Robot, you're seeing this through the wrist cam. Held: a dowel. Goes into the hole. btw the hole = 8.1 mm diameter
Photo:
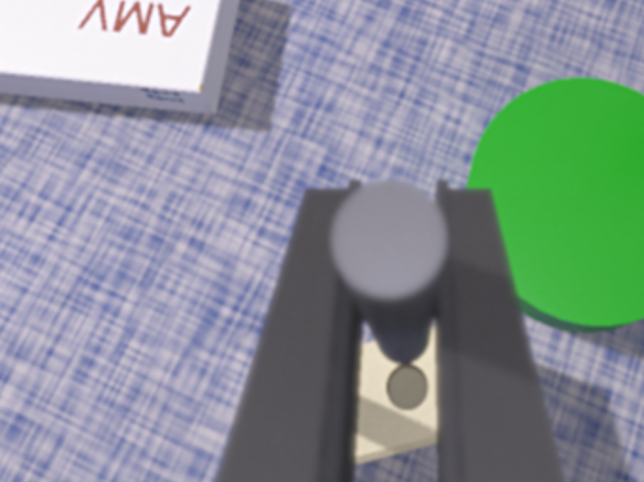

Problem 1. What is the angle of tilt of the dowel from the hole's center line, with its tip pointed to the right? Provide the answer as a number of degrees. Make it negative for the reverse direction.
0
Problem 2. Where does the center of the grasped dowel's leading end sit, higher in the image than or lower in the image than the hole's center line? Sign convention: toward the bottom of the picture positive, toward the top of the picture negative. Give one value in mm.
-3.4
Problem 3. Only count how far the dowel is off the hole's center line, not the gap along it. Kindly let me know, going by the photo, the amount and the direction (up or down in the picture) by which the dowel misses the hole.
Up, 3.4 mm
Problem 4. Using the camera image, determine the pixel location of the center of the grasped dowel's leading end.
(403,334)
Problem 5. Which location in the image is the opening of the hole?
(407,386)
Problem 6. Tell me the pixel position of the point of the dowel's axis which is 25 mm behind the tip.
(399,310)
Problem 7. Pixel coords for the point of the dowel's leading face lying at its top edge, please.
(403,305)
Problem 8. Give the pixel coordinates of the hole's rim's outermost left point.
(386,386)
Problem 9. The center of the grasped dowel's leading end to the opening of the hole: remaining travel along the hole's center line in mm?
Hard to tell from nearly end-on: probably 67 to 88 mm. A look from the side would settle it.
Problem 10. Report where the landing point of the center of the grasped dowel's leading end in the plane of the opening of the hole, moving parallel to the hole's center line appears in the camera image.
(408,366)
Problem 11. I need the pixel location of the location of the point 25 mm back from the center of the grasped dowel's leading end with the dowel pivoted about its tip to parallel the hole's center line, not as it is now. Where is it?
(399,313)
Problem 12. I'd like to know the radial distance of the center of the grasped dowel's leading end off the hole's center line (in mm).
3.5 mm
